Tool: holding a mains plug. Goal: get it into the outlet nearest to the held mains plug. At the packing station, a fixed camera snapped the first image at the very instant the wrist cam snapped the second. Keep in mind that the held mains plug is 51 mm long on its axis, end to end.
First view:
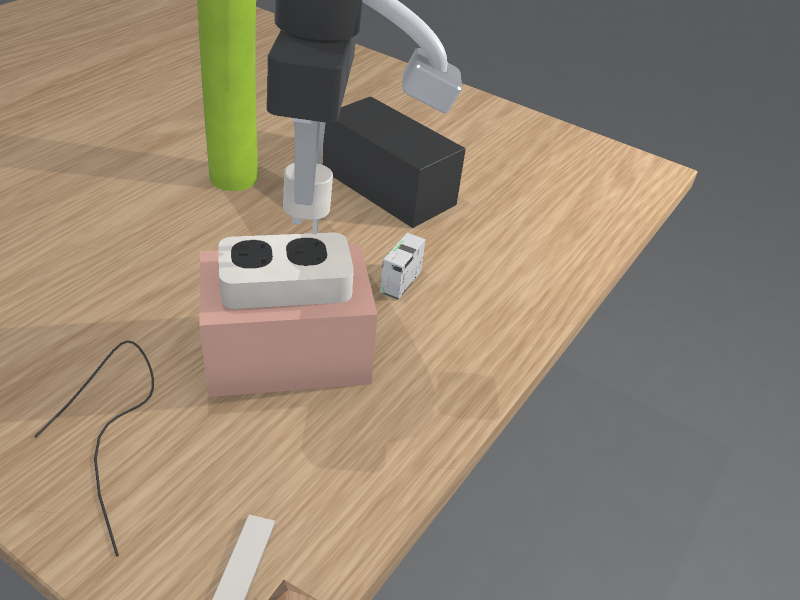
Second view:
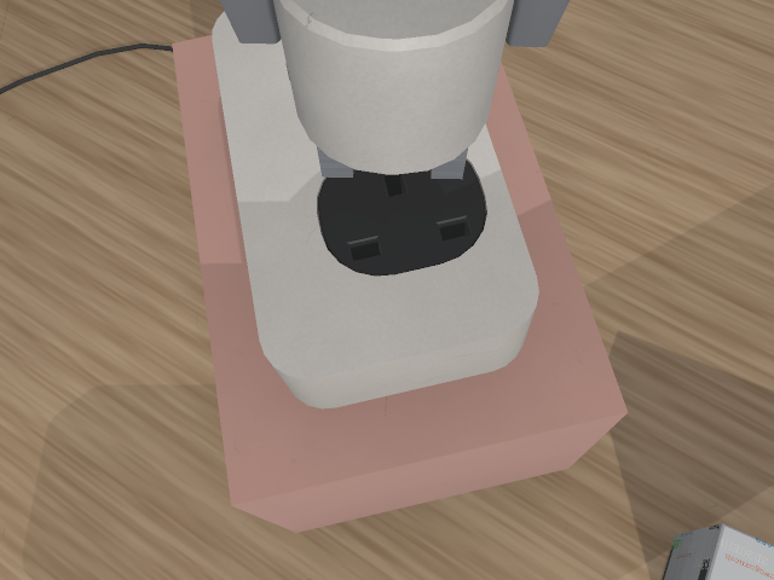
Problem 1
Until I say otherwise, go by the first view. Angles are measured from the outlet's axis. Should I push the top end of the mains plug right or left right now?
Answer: Left
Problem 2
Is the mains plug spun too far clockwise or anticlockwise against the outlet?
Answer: clockwise
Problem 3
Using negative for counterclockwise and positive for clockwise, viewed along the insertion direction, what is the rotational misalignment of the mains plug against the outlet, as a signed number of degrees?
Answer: +14°
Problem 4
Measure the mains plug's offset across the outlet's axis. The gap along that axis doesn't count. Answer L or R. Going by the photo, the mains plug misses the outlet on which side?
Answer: L
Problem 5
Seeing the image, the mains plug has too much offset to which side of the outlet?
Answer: The left
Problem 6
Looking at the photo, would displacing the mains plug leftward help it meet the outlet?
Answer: No
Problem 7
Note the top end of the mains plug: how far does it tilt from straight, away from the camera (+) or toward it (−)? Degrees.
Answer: 3°
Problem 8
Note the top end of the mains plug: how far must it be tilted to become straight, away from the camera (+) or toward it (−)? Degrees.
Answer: -3°
